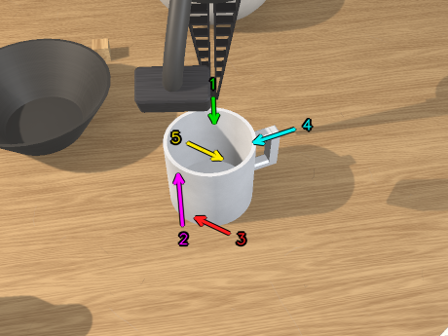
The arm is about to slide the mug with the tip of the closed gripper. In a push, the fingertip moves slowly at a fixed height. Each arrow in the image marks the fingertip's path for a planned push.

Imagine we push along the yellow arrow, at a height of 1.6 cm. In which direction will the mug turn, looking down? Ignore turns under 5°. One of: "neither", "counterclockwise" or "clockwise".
clockwise
